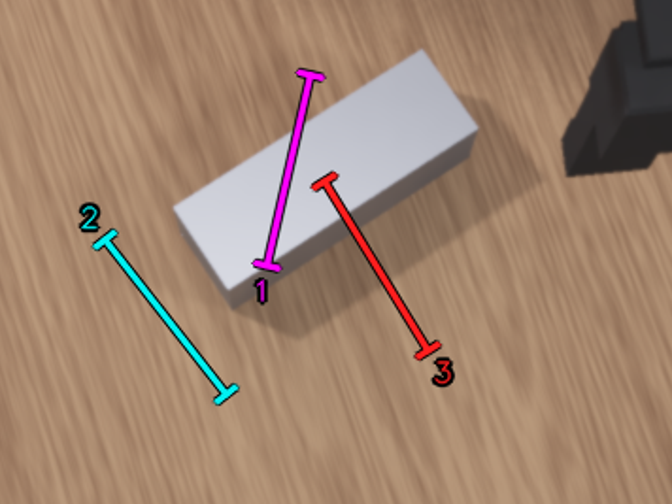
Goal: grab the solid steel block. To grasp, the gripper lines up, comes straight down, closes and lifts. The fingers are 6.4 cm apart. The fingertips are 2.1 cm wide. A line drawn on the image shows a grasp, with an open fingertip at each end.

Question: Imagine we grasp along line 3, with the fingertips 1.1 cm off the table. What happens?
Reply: A finger hits the solid steel block on the way in.
